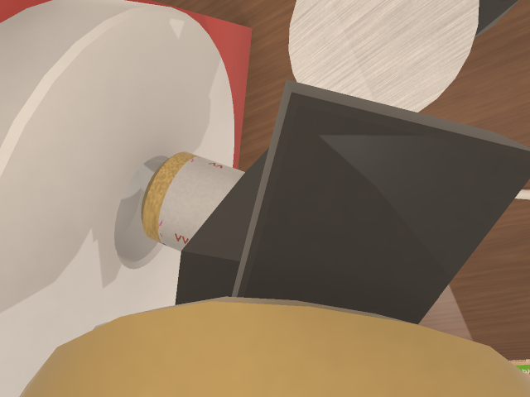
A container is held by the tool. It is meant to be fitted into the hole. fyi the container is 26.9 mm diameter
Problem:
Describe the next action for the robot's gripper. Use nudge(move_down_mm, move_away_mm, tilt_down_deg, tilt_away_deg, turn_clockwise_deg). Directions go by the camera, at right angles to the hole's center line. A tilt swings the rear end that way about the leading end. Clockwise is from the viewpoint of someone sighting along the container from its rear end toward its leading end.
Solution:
nudge(6.1, 1.8, -7, 0, 0)
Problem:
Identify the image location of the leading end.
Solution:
x=166, y=193
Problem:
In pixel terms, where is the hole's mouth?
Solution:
x=153, y=212
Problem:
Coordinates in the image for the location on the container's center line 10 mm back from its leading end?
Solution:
x=197, y=205
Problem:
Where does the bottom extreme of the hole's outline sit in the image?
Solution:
x=138, y=263
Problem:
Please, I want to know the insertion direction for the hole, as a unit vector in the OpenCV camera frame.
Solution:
[-0.97, -0.22, 0.13]
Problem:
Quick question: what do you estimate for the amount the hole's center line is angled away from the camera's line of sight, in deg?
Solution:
63°
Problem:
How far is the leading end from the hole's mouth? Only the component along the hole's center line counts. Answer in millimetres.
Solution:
3.4 mm
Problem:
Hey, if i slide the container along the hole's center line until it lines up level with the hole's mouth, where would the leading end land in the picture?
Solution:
x=155, y=191
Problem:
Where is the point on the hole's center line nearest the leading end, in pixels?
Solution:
x=163, y=214
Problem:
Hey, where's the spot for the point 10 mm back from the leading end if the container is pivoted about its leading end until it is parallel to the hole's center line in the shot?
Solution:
x=199, y=201
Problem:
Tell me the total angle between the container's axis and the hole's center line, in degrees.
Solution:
7°
